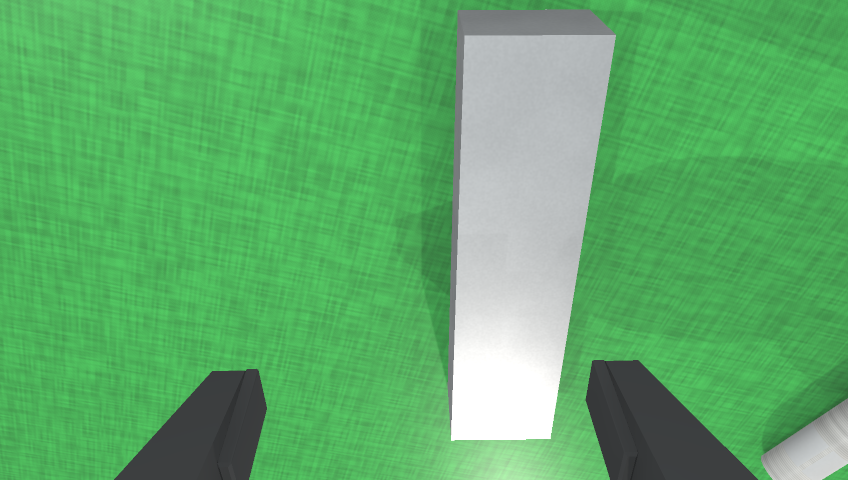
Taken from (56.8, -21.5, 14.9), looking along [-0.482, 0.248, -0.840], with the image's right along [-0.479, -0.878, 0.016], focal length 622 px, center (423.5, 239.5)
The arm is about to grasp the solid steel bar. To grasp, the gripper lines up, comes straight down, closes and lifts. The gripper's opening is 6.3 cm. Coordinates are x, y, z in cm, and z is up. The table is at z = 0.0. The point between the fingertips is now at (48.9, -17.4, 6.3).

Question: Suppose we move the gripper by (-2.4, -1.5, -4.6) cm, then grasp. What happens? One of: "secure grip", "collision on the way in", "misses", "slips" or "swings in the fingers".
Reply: secure grip
